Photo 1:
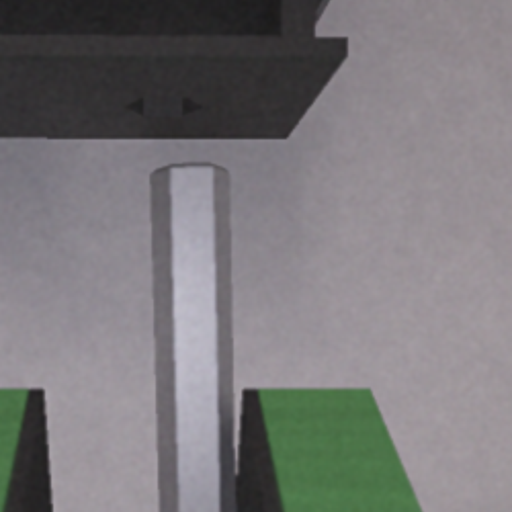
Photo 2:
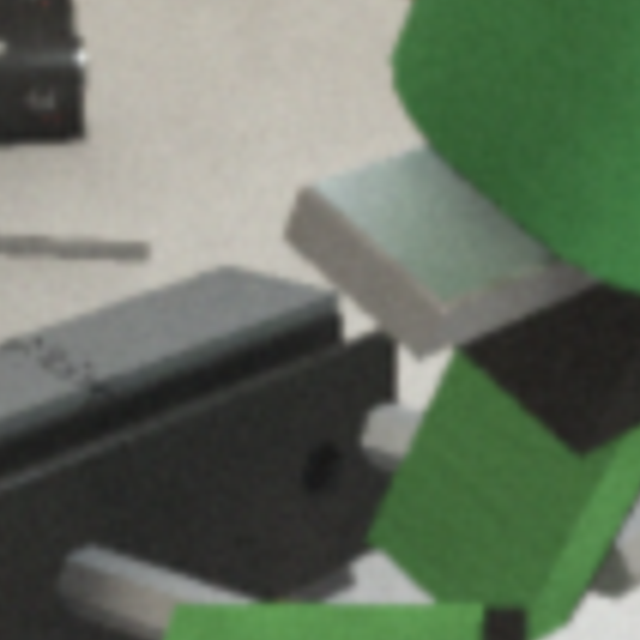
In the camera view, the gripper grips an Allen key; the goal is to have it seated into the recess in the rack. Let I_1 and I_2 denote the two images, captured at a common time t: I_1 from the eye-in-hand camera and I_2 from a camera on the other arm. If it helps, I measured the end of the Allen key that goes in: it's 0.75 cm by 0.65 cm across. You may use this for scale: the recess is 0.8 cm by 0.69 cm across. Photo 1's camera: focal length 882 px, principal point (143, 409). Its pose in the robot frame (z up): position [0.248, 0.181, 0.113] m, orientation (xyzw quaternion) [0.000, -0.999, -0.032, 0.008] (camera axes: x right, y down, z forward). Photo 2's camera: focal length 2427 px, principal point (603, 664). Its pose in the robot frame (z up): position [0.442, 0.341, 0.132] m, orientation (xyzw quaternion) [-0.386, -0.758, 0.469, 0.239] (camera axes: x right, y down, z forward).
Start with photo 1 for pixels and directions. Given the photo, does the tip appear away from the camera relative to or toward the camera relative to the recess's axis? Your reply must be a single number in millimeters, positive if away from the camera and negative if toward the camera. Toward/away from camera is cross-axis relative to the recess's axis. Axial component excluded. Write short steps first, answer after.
Photo 1: tip at (189, 168), recess at (163, 107)
Photo 2: tip at (378, 432), recess at (322, 472)
Let g be the gap along the axis, d the offset away from photo 1's camera, and s the offset to the right in photo 1
s ≈ 2.5 mm
In photo 1 it looks 5.4 mm out along the axis: 0.96 g + 0.26 d = 5.4
In photo 2 it looks -6.3 mm across the axis (down is positive): 0.85 d - 0.53 s = -6.3
Solving: g = 7.2 mm, d = -5.9 mm
Final answer: -5.9
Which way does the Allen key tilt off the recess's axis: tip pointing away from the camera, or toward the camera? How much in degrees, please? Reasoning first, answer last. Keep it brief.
Tip at (189, 168)
30 mm back along its center line: (196, 486)
If it were straight, that would be at (188, 488)
The difference has a component of 1.3 px away from the camera
At about 1.61 px/mm, that's 1.3 / 1.61 = 0.8 mm
Its rear end leans asin(0.8 / 30) = 2° that way, so its tip points toward the camera
Final answer: Toward, 2°
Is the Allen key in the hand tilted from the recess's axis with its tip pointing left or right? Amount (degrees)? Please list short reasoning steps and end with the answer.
Tip at (189, 168)
30 mm back along its center line: (196, 486)
If it were straight, that would be at (188, 488)
The difference has a component of 8.5 px right
At about 10.45 px/mm, that's 8.5 / 10.45 = 0.8 mm
Its rear end leans asin(0.8 / 30) = 2° that way, so its tip points left
Final answer: Left, 2°
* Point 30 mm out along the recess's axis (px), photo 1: (163, 408)
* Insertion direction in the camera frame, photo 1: [0.00, -1.00, -0.06]
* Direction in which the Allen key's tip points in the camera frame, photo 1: [-0.03, -1.00, -0.09]
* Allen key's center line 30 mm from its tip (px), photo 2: (589, 494)
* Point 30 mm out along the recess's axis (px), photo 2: (521, 531)
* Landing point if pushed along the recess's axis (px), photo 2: (331, 419)
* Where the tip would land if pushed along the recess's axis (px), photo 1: (189, 89)
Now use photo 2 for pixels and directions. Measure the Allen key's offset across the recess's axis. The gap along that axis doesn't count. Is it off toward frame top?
Yes
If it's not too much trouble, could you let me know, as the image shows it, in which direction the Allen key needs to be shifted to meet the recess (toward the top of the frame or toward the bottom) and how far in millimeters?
Toward the bottom of the frame, 6.3 mm
